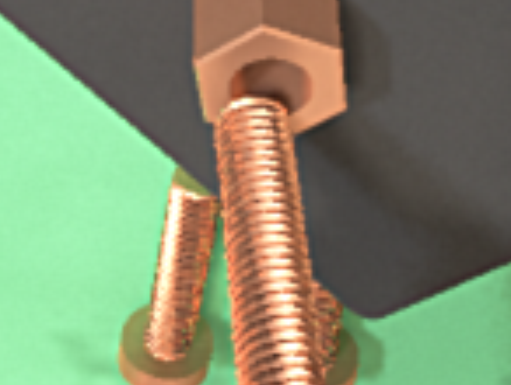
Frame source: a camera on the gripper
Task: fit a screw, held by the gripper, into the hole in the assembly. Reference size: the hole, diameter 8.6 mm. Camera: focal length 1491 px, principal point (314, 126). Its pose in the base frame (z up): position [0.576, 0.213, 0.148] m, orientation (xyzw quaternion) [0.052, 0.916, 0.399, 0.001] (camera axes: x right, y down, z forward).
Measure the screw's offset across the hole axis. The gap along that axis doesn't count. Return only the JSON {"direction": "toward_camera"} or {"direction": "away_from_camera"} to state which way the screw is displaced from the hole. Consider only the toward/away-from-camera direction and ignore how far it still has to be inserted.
{"direction": "away_from_camera"}
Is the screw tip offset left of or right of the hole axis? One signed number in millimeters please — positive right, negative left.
-2.0
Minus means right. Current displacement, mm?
2.0 mm
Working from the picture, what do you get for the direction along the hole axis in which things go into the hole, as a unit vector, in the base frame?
[0.00, 0.00, -1.00]
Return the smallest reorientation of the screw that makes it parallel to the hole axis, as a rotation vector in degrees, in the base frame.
[1, 4, 0]
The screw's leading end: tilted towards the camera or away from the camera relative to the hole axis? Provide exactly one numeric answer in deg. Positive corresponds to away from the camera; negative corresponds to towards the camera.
-0.4
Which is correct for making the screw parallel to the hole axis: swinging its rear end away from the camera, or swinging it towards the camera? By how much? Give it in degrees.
Towards, 0.4°
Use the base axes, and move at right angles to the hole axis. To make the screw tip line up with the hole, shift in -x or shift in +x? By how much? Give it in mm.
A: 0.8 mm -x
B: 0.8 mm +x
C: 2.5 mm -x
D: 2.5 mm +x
C
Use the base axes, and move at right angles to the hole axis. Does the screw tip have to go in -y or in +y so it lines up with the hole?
-y
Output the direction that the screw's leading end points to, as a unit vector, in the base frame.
[0.07, -0.02, -1.00]
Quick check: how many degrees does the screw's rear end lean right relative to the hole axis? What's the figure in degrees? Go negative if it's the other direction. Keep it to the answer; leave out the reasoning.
4.1
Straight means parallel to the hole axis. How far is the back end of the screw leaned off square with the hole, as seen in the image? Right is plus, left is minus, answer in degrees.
4.1°
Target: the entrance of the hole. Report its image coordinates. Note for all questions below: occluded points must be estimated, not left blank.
(271, 88)
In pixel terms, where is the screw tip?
(252, 122)
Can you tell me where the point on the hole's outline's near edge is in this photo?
(270, 58)
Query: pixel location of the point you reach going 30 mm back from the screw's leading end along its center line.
(279, 367)
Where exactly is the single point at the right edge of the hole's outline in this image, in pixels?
(313, 87)
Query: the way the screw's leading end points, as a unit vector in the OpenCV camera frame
[-0.11, -0.73, 0.67]
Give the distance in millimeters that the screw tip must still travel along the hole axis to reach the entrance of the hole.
0.4 mm
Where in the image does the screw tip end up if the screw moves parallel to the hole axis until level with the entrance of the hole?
(252, 119)
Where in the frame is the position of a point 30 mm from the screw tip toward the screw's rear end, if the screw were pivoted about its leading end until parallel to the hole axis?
(255, 367)
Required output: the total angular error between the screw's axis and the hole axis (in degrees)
4.1°
